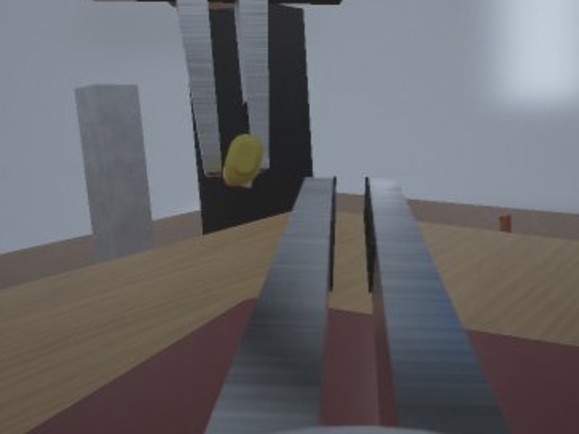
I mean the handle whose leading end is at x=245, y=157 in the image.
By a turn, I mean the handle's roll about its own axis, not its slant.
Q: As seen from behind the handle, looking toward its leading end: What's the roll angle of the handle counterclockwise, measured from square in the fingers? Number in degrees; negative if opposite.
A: +19
